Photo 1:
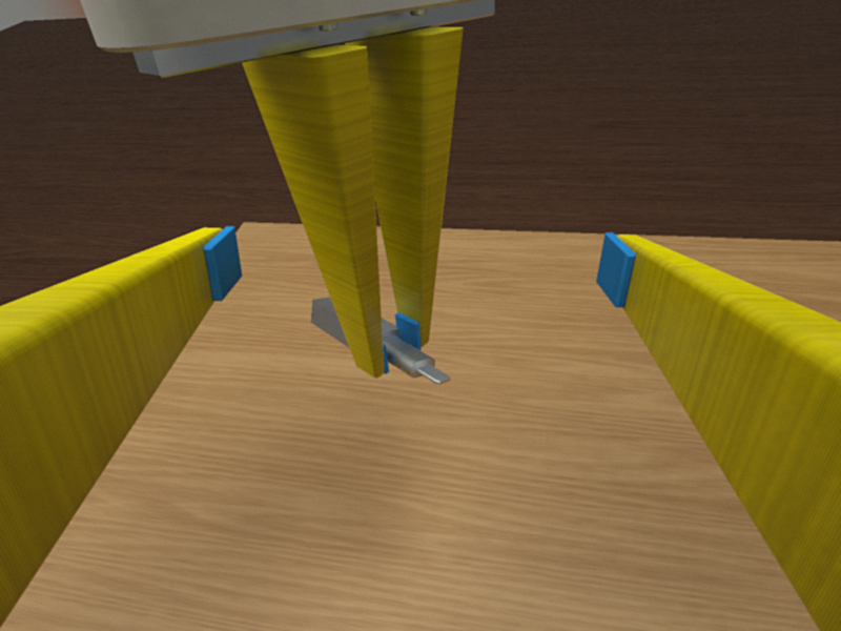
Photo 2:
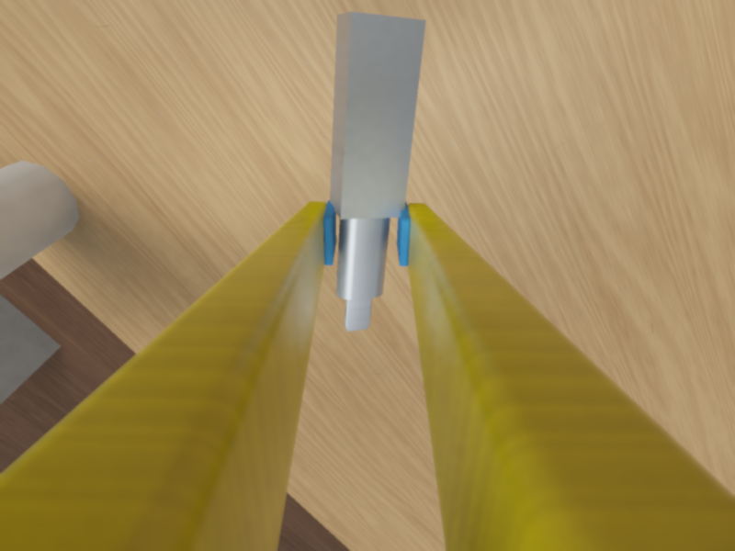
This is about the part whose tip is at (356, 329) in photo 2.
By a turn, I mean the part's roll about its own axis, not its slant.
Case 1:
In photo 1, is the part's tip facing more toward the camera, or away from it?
toward
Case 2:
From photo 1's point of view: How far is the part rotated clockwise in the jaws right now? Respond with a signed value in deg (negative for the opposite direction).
18.0
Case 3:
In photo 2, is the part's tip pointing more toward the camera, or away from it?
away
